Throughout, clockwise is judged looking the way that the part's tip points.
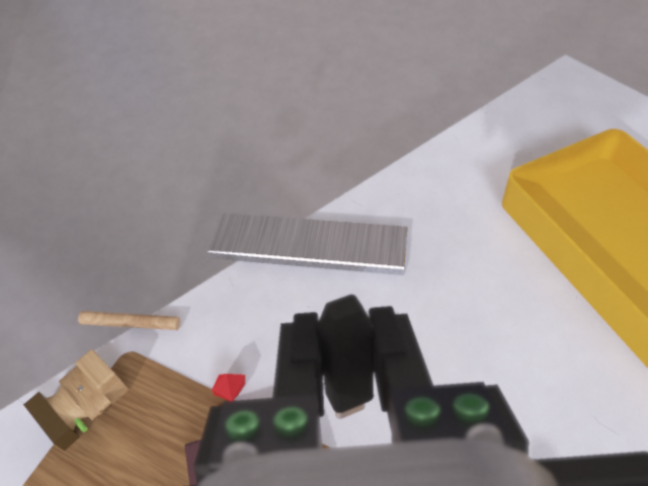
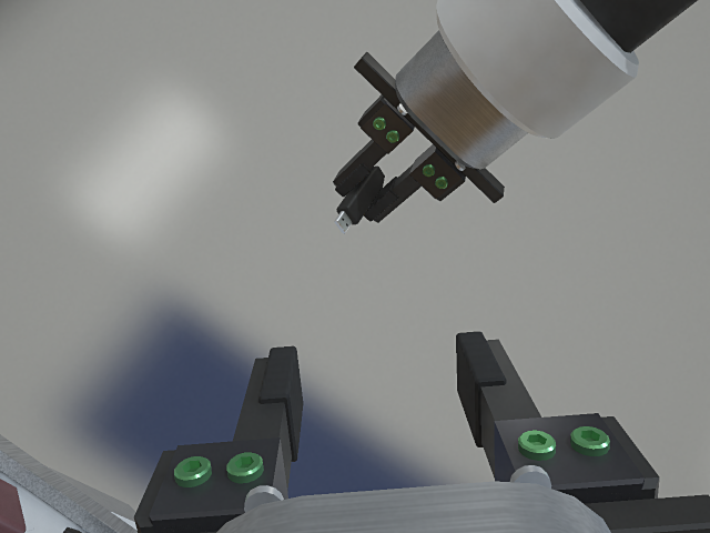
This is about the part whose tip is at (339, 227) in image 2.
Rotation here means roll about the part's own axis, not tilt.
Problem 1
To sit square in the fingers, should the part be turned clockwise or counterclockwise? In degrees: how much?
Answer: 20° clockwise
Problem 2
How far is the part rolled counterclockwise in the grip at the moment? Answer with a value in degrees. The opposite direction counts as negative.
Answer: 20
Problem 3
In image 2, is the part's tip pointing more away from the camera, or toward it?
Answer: toward
